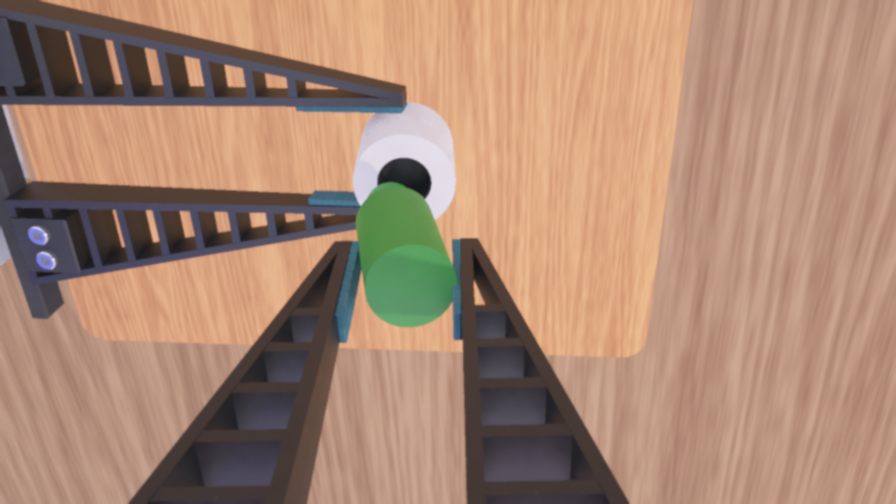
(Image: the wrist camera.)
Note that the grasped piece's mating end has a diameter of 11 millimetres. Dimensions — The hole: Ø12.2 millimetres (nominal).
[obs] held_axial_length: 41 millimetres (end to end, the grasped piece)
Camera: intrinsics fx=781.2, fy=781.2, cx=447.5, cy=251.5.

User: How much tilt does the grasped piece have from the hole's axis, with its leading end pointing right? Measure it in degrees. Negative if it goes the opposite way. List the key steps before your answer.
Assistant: Leading end at (389, 204)
30 mm back along its center line: (404, 260)
If it were straight, that would be at (382, 271)
The difference has a component of 20.6 px right
At about 5.26 px/mm, that's 20.6 / 5.26 = 3.9 mm
Its rear end leans asin(3.9 / 30) = 7° that way, so its leading end points left
So: -7
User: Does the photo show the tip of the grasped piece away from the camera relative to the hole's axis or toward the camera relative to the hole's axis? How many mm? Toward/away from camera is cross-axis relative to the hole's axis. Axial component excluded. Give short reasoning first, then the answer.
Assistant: Leading end at (389, 204), hole at (404, 183)
Gap along the axis ≈ 9.4 mm
Pushed straight in, it lands at (391, 187)
Its miss has a component of 5.9 px away from the camera
Scale that way ≈ 3.91 px/mm
Offset = 5.9 / 3.91 = 1.5 mm
So: 1.5 mm away
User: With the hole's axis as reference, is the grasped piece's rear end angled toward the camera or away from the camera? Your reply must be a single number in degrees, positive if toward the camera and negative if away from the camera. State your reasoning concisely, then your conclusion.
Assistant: If it were straight, the grasped piece would be seen about 25° from end-on
It's seen about 21° from end-on
Its rear end leans 25 - 21 = 4° toward the camera, so its leading end points away from the camera
So: 4
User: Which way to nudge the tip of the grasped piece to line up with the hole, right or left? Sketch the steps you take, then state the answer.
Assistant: Leading end at (389, 204), hole at (404, 183)
Gap along the axis ≈ 9.4 mm
Pushed straight in, it lands at (391, 187)
Its miss has a component of 12.1 px left
Scale that way ≈ 4.27 px/mm
Offset = 12.1 / 4.27 = 2.8 mm
So: right
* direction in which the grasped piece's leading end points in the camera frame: [-0.16, -0.41, 0.90]
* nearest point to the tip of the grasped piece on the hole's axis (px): (403, 199)
